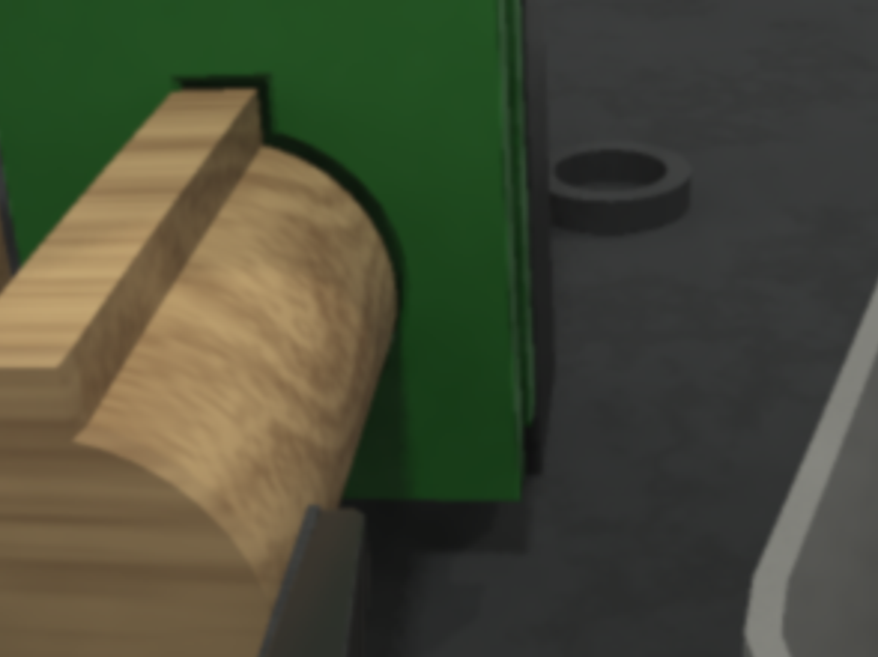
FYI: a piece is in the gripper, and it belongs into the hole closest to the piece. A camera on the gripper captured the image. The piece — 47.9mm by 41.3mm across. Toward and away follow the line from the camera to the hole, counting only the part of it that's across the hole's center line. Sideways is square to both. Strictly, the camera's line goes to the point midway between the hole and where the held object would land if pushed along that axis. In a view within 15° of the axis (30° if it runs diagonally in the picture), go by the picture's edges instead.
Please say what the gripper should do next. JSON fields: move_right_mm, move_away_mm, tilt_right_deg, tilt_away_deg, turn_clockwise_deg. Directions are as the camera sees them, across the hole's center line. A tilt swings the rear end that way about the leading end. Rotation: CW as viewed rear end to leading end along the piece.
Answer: {"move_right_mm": 0.2, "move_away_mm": 0.2, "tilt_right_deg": 0, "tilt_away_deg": 0, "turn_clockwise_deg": 0}
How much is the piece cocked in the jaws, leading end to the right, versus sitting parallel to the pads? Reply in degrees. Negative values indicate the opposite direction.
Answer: 0
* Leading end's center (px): (240, 288)
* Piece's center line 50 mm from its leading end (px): (127, 503)
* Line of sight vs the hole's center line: 30 degrees
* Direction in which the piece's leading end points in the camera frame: [0.00, -0.47, 0.88]
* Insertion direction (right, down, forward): [0.01, -0.47, 0.88]
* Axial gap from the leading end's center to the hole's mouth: 2 mm
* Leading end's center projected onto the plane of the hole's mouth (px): (244, 281)
